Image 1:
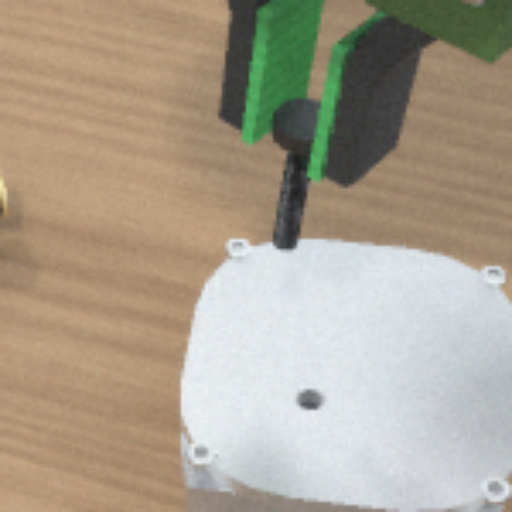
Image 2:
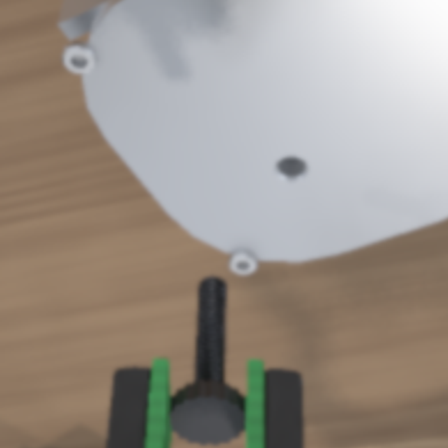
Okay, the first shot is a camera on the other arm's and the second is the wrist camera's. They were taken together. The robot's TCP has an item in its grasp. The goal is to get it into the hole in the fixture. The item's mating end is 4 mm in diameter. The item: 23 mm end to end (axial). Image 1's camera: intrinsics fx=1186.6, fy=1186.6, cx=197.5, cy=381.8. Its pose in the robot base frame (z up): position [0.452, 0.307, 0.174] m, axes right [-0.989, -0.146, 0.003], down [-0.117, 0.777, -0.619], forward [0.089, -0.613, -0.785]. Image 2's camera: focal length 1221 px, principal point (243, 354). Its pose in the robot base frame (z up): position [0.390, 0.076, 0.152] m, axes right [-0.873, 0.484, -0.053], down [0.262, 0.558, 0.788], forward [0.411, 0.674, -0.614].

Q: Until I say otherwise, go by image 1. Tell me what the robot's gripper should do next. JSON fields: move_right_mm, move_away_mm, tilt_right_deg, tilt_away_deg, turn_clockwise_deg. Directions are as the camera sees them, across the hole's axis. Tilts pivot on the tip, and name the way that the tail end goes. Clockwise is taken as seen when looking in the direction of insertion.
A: {"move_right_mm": 6.6, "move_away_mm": -8.2, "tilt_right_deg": -4, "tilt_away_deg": -2, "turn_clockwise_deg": 0}
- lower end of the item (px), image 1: (284, 243)
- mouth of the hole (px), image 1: (310, 398)
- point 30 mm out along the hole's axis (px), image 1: (326, 272)
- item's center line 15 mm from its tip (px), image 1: (298, 166)
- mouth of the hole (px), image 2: (291, 169)
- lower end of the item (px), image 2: (212, 285)
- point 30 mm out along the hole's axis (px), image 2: (285, 324)
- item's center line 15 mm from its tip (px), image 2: (209, 370)
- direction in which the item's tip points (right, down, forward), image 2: [0.01, -0.74, 0.67]
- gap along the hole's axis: 27 mm
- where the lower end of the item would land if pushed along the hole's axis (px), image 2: (225, 147)
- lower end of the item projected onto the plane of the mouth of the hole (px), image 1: (275, 356)
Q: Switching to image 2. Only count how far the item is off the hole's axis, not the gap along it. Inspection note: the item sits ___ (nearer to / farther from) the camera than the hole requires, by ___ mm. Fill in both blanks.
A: Nearer to, 3 mm
